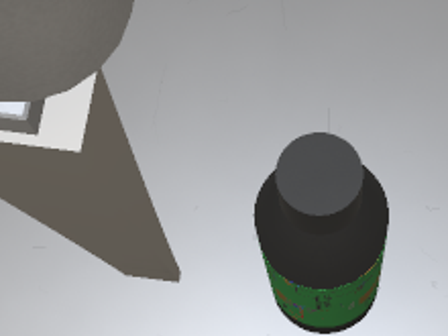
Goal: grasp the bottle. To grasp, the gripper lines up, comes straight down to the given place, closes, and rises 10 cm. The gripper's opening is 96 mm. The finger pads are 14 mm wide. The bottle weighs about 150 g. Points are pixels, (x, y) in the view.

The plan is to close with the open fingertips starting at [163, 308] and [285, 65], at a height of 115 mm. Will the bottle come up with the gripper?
No
